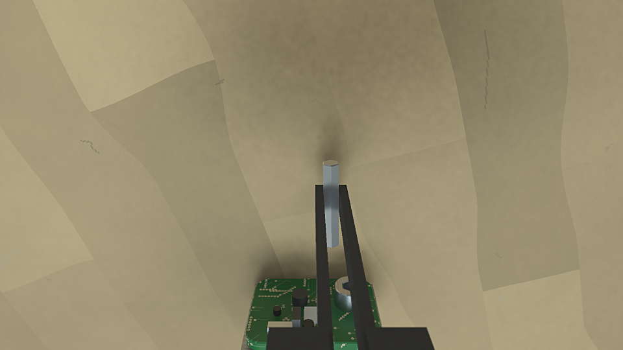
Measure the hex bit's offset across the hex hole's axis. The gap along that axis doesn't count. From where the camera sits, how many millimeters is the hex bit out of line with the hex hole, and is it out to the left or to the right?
9 mm, to the left
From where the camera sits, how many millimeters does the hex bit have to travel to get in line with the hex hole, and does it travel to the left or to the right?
9 mm, to the right
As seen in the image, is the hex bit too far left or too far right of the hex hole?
Too far left
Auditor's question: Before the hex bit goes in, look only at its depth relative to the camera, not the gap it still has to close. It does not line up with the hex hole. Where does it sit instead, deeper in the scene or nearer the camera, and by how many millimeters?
Nearer the camera, 4 mm
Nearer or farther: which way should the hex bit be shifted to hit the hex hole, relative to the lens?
Farther
